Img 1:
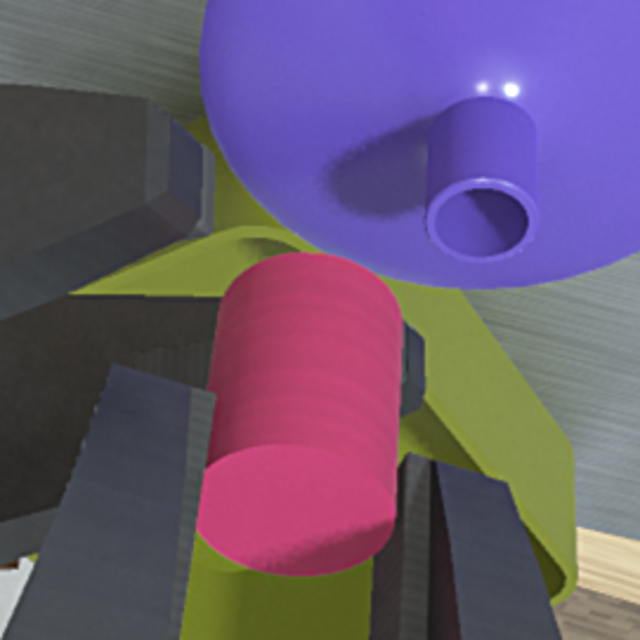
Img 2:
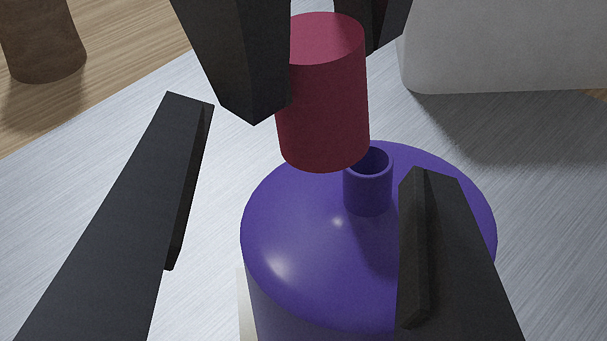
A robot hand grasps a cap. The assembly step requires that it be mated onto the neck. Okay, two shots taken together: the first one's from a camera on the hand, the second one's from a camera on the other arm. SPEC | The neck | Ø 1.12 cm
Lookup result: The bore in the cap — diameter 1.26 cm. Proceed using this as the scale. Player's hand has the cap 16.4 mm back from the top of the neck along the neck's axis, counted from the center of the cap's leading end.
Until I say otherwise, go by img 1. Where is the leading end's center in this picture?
[310, 320]
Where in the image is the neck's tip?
[481, 223]
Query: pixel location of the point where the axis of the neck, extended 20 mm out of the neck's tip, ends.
[479, 376]
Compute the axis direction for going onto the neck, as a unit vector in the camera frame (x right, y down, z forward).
[0.09, -0.80, 0.59]
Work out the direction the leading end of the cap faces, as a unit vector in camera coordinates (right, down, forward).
[0.08, -0.76, 0.64]
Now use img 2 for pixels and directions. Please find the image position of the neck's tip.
[367, 160]
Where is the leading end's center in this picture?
[324, 144]
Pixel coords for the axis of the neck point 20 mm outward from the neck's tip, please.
[369, 85]
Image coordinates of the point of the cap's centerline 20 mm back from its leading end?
[314, 52]
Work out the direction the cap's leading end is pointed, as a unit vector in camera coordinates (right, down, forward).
[0.11, 0.74, 0.66]
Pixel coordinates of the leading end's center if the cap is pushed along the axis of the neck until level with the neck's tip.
[327, 204]
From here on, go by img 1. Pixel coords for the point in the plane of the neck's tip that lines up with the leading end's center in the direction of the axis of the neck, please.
[323, 198]
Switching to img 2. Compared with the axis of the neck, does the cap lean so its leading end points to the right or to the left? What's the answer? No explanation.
Right
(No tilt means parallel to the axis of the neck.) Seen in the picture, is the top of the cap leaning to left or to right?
left
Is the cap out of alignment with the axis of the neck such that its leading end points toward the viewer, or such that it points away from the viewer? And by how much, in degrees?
Toward, 2°
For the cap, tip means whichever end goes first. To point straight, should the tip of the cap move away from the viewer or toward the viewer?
away
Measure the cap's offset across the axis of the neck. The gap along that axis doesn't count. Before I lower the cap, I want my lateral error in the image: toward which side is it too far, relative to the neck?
The left.
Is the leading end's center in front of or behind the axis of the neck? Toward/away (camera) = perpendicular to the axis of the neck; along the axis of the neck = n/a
In front
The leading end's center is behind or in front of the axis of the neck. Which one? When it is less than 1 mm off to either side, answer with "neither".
In front
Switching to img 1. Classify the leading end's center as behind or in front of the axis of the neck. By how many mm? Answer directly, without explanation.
In front, 2.4 mm
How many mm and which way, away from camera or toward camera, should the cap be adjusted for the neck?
2.4 mm away from the camera.
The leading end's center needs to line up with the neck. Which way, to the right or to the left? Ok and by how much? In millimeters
Right, 15.6 mm
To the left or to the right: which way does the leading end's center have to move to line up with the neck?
Right
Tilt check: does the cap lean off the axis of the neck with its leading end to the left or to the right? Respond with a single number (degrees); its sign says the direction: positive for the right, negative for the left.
-1
